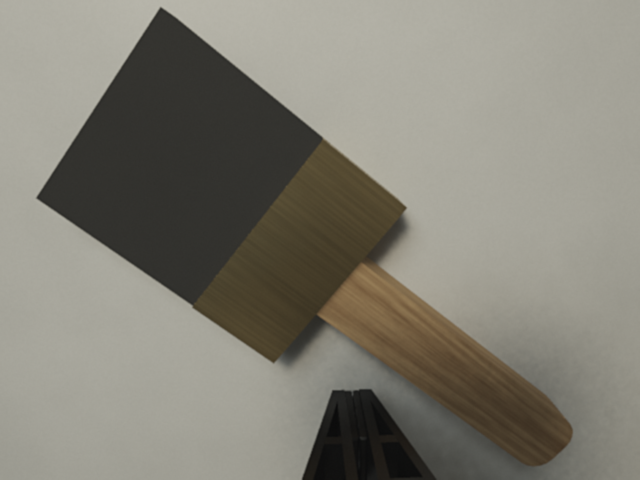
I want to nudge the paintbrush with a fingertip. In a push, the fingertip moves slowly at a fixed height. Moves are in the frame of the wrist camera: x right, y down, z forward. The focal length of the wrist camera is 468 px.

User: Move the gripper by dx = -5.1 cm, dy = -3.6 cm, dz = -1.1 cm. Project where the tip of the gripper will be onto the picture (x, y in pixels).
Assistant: (158, 287)

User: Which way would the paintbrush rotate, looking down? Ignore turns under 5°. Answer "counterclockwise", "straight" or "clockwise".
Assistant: clockwise
